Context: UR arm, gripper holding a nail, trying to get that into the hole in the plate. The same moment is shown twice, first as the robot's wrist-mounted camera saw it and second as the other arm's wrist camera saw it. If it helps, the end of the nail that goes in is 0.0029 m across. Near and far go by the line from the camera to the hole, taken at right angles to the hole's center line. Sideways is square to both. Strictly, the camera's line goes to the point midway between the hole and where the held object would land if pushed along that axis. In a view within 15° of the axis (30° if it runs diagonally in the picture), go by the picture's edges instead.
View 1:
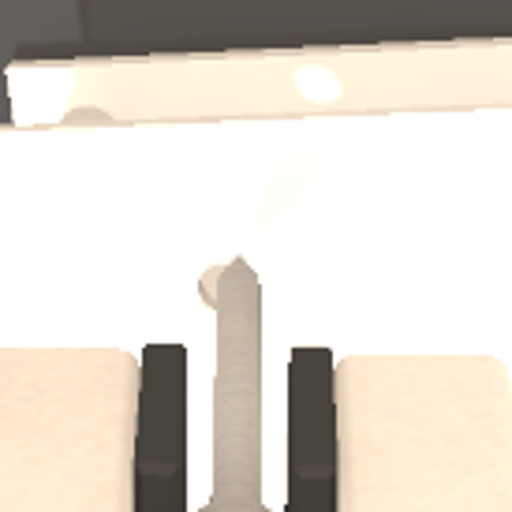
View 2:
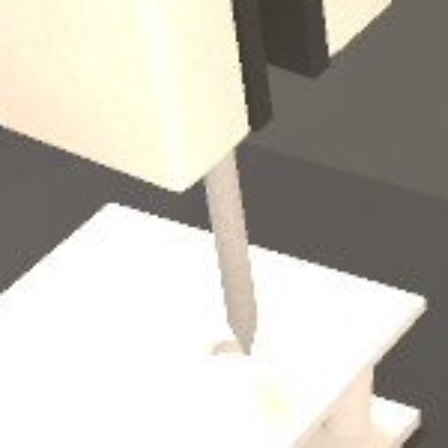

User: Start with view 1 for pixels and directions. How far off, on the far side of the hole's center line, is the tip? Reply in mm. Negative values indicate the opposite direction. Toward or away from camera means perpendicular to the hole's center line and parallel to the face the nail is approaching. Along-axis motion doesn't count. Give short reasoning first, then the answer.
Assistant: View 1: tip at (239, 257), hole at (223, 289)
View 2: tip at (248, 354), hole at (230, 348)
Let g be the gap along the axis, d the offset away from view 1's camera, and s the offset to the right in view 1
s ≈ 0.0 mm
In view 1 it looks -2.5 mm out along the axis: 0.44 g + 0.9 d = -2.5
In view 2 it looks -0.6 mm out along the axis: 0.82 g + 0.49 d - 0.28 s = -0.6
Solving: g = 1.3 mm, d = -3.4 mm
So: -3.4

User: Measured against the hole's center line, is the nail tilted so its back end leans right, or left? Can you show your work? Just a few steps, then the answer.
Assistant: Tip at (239, 257)
30 mm back along its center line: (236, 467)
If it were straight, that would be at (144, 455)
The difference has a component of 87.4 px right
At about 17.02 px/mm, that's 87.4 / 17.02 = 5.1 mm
Its back end leans asin(5.1 / 30) = 10° that way, so its tip points left
So: Right
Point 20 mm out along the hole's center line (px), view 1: (162, 416)
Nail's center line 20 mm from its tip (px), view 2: (222, 188)
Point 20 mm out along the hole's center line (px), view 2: (231, 165)
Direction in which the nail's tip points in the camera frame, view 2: [0.16, 0.77, 0.62]
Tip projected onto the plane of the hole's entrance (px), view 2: (248, 366)
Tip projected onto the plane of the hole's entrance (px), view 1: (242, 250)

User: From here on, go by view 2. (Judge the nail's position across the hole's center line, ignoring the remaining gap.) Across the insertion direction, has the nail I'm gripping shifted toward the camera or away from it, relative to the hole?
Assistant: It has shifted toward the camera.

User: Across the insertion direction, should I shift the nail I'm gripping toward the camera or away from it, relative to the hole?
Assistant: I should shift it away from the camera.
